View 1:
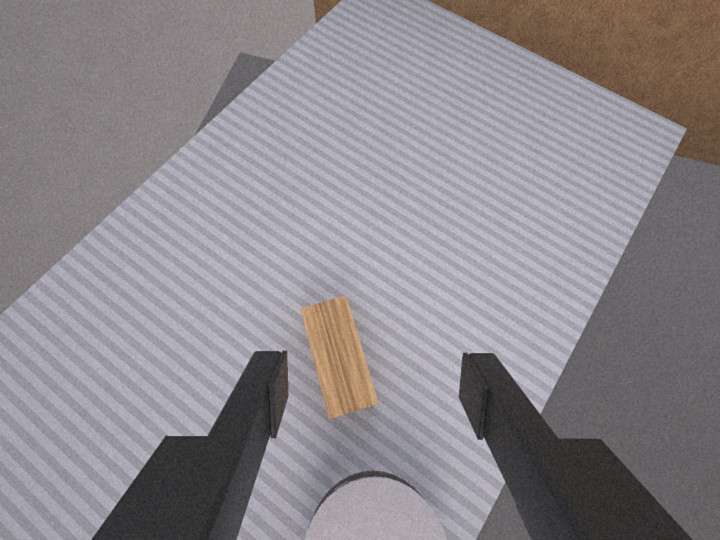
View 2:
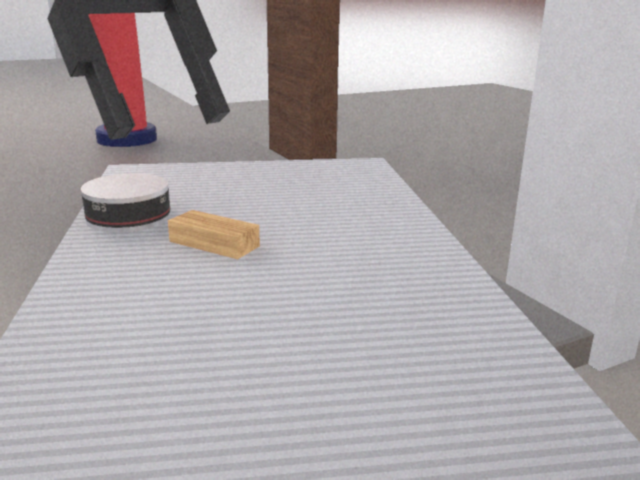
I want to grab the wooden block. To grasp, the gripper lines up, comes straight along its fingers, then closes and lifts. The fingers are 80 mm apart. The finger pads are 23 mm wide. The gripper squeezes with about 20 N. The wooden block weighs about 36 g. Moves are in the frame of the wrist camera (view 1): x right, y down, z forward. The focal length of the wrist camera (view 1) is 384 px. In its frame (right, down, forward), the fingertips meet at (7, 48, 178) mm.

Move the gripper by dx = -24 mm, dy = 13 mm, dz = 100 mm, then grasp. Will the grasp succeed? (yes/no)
yes

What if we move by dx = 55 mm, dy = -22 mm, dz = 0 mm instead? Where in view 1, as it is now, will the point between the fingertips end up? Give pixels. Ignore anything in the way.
(493, 326)

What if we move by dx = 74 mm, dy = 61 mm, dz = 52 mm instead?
(495, 452)
